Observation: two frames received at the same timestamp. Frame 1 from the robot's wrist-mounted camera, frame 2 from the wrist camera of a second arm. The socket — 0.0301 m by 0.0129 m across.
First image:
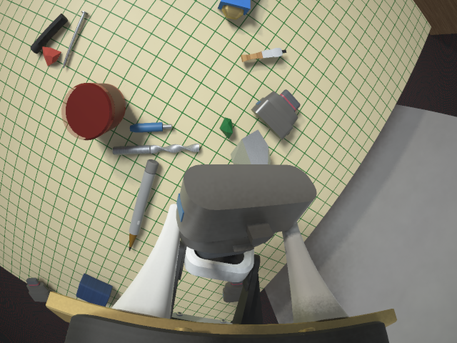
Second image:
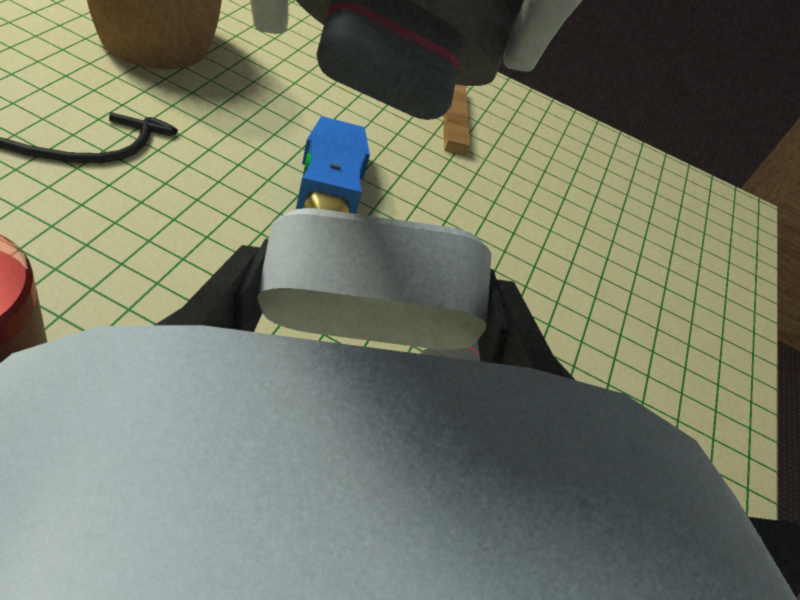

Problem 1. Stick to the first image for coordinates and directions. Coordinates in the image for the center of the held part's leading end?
(222, 247)

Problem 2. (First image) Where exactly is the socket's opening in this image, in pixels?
(219, 252)

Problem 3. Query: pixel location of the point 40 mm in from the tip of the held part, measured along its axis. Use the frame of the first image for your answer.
(252, 193)

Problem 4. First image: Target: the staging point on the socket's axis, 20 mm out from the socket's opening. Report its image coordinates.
(226, 233)

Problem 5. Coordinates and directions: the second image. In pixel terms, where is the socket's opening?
(375, 236)

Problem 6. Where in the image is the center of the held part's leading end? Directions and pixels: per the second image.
(384, 86)

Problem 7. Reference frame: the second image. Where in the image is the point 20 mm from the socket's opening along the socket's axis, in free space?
(387, 144)

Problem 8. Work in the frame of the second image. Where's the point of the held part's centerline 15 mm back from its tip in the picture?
(398, 21)

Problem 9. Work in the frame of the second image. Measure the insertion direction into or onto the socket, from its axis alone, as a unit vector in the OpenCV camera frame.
[-0.11, 0.94, -0.33]

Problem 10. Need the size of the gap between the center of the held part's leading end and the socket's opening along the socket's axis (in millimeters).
24.6 mm

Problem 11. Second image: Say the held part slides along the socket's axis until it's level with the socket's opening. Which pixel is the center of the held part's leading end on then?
(367, 206)

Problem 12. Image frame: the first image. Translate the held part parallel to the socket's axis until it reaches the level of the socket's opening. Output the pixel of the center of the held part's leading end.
(213, 269)

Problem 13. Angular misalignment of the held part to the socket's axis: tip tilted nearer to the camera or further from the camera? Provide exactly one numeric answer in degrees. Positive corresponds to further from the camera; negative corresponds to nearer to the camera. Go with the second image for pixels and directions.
1.0

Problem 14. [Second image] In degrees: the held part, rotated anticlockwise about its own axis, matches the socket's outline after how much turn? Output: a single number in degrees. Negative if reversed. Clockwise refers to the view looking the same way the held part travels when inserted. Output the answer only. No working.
-22.7

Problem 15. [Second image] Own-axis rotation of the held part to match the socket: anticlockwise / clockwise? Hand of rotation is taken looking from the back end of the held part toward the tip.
clockwise

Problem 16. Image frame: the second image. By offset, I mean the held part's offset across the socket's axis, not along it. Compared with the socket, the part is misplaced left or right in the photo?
Left

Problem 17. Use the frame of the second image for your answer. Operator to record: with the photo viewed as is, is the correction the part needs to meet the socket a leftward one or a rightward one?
Rightward

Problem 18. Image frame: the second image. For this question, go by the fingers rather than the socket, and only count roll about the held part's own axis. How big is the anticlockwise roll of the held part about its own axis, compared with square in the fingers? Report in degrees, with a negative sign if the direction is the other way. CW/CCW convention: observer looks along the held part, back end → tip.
18.4

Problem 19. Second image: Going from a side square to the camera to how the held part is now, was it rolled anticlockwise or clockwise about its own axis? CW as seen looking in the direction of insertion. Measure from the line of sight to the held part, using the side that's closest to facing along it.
anticlockwise

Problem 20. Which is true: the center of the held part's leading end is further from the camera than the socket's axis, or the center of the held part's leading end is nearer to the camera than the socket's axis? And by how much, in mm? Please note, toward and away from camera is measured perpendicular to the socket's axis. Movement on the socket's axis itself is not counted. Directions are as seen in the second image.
nearer, 11.8 mm

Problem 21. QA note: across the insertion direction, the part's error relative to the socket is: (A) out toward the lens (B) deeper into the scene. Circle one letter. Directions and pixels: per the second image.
A

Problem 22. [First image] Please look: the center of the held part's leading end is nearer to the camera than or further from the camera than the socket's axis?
nearer
